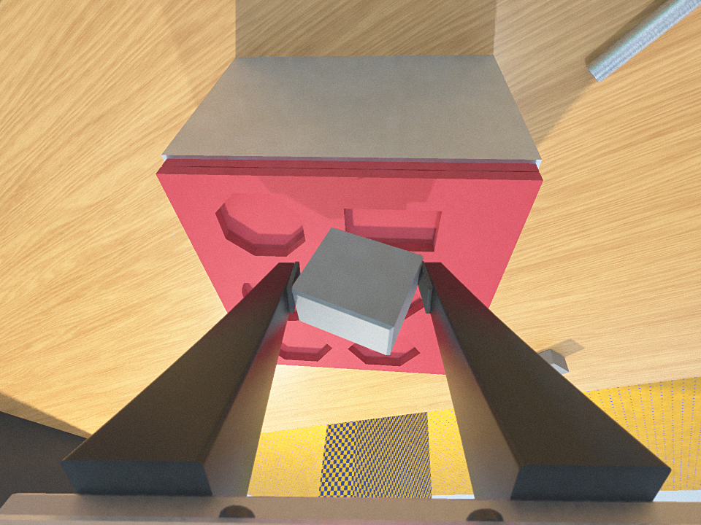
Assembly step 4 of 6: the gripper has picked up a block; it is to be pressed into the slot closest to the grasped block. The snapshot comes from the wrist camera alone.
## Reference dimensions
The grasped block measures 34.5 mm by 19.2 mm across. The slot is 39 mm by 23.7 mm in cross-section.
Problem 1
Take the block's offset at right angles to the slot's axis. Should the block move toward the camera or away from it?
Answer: away
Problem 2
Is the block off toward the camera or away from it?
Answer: toward
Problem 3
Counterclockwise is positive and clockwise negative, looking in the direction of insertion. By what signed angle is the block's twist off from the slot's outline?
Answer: -2°
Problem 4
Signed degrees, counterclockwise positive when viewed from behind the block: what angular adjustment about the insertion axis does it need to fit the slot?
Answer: +2
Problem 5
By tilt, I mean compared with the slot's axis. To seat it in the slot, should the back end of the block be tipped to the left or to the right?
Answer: right
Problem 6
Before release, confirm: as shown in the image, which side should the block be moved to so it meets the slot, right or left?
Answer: Right
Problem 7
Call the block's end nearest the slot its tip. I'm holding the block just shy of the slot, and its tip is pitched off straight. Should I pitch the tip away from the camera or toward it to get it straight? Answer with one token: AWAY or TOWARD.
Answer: AWAY
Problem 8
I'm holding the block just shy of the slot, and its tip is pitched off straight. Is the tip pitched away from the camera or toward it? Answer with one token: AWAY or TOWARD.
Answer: TOWARD
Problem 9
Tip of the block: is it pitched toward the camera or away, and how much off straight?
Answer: Toward, 2°
